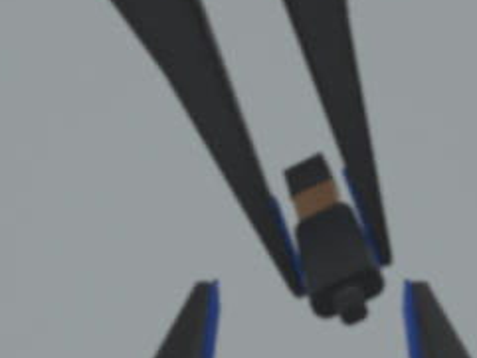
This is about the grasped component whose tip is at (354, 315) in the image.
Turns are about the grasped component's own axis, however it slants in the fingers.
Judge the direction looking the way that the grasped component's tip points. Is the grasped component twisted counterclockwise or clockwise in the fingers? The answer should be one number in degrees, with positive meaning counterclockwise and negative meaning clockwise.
-6
